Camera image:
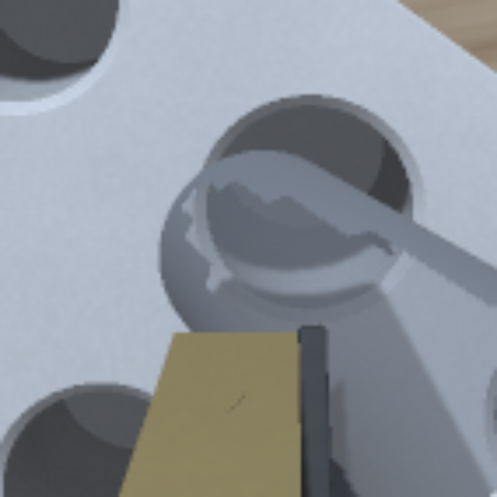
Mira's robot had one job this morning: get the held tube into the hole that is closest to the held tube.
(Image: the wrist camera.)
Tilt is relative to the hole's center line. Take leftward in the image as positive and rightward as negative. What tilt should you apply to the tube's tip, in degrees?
-14°
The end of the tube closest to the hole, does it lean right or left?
It leans left.
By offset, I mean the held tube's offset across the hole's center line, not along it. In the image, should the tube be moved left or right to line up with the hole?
Right
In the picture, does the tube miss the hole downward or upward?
It misses downward in the picture.
